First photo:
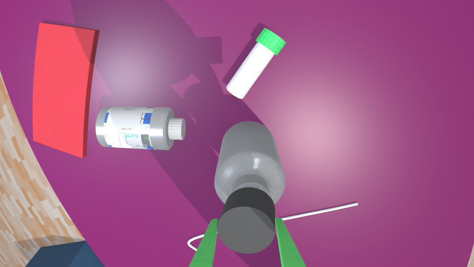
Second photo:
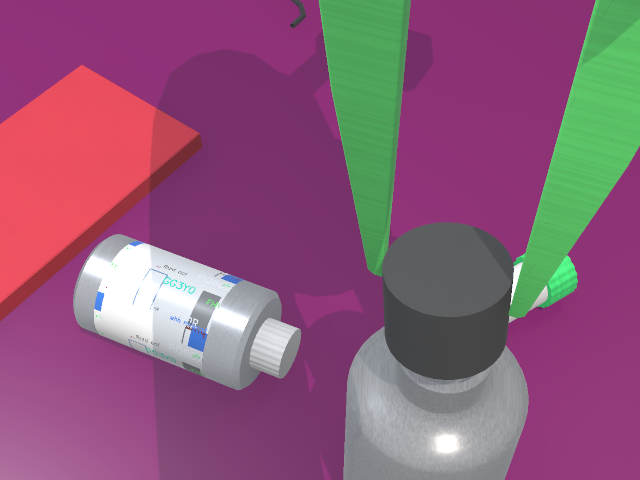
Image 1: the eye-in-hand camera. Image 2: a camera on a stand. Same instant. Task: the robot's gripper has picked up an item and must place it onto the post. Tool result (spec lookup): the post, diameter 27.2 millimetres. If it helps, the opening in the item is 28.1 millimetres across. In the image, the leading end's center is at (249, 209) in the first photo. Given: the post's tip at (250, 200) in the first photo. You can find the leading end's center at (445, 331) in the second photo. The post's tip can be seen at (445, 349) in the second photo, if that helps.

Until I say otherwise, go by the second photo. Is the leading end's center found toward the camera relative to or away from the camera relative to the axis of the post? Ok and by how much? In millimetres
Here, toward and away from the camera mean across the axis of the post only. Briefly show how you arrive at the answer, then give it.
The second photo: leading end at (445, 331), post at (445, 349)
The first photo: leading end at (249, 209), post at (250, 200)
Let g be the gap along the axis, d the offset away from the second photo's camera, and s the offset to the right in the second photo
s ≈ -0.9 mm
In the second photo it looks 4.6 mm out along the axis: 0.53 g + 0.84 d = 4.6
In the first photo it looks 6.2 mm out along the axis: 0.55 g - 0.83 d - 0.08 s = 6.2
Solving: g = 9.9 mm, d = -0.8 mm
Answer: Toward, 0.8 mm

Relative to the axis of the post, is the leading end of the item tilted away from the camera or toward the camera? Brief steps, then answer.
If it were straight, the item would be seen about 33° from end-on
It's seen about 40° from end-on
Its back end leans 40 - 33 = 7° away from the camera, so its leading end points toward the camera
Answer: Toward

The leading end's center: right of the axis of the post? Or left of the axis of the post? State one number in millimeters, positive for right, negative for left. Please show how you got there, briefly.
Leading end at (445, 331), post at (445, 349)
Gap along the axis ≈ 9.9 mm
Pushed straight on, it lands at (441, 351)
Its miss has a component of 3.3 px left
Scale that way ≈ 3.64 px/mm
Offset = 3.3 / 3.64 = 0.9 mm
Answer: -0.9

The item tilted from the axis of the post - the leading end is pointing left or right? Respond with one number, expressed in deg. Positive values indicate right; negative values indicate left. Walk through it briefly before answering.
Leading end at (445, 331)
20 mm back along its center line: (447, 281)
If it were straight, that would be at (453, 288)
The difference has a component of 7.7 px left
At about 3.99 px/mm, that's 7.7 / 3.99 = 1.9 mm
Its back end leans asin(1.9 / 20) = 5° that way, so its leading end points right
Answer: +5
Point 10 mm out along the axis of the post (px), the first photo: (251, 208)
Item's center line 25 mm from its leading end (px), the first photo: (245, 231)
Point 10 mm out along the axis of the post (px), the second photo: (449, 329)
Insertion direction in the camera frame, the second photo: [0.00, 0.61, 0.79]
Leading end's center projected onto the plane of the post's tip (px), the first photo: (249, 201)
